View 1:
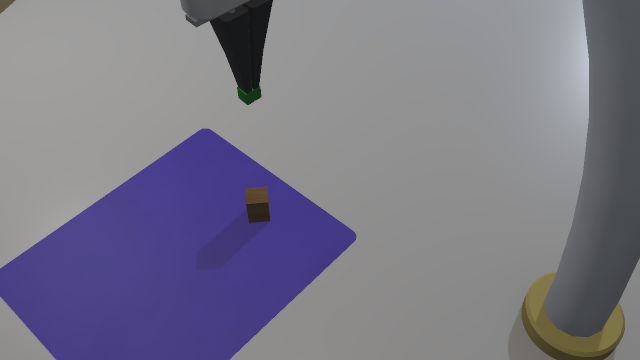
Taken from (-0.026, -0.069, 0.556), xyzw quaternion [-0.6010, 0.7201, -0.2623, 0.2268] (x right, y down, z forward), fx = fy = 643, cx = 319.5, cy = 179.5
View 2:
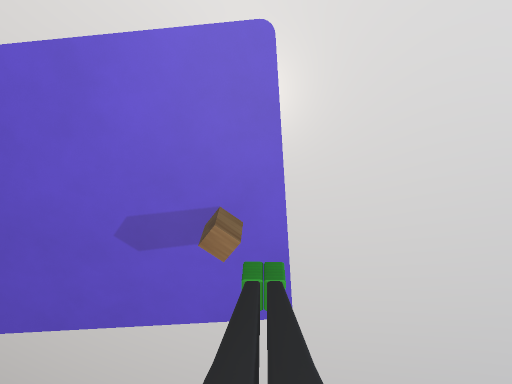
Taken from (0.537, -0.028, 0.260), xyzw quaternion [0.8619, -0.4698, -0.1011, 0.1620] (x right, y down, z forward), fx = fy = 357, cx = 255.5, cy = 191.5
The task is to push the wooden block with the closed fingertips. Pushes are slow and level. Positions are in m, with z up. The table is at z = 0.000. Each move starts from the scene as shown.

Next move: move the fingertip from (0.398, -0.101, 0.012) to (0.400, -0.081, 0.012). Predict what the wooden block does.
It slides, and turns clockwise by about 35° (seen from above).

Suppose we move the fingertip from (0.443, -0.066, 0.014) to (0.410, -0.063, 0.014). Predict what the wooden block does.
It slides, and turns counterclockwise by about 45° (seen from above).
